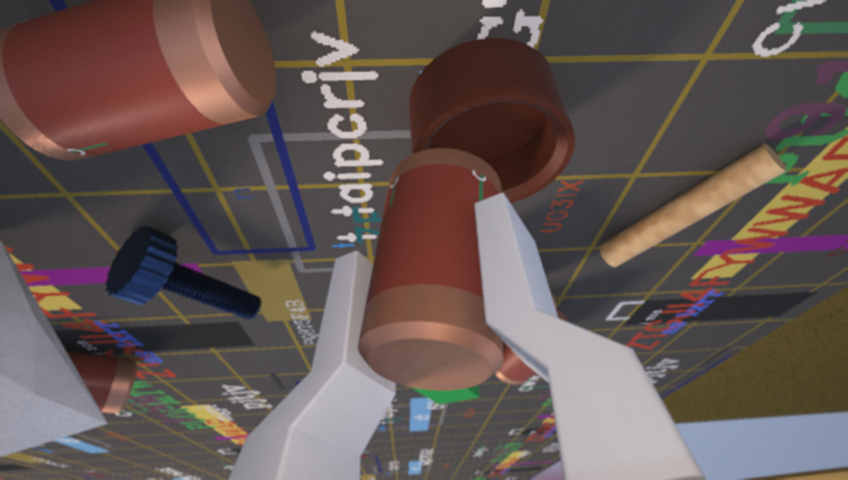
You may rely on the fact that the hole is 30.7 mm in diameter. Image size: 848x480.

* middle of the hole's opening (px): (493, 159)
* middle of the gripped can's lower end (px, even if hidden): (445, 185)
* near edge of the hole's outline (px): (488, 110)
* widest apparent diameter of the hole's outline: 133 px
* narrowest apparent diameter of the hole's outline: 87 px
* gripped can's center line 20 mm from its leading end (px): (439, 252)
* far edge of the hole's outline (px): (496, 198)
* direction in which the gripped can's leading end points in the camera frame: [0.09, -0.79, 0.61]
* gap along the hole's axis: 3.9 mm
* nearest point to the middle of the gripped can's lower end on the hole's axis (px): (495, 171)
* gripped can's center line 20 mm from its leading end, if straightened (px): (454, 256)
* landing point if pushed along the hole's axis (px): (443, 172)
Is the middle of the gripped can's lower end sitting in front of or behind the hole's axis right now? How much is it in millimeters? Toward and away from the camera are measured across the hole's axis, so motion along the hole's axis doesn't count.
1.7 mm behind
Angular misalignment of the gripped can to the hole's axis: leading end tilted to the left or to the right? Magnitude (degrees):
8° right
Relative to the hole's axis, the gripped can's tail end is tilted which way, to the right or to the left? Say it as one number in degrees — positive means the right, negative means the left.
-8
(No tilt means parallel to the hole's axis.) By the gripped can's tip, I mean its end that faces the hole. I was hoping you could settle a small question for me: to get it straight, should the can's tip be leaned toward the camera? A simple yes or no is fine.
Yes
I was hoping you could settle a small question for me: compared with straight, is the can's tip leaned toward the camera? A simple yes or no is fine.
No
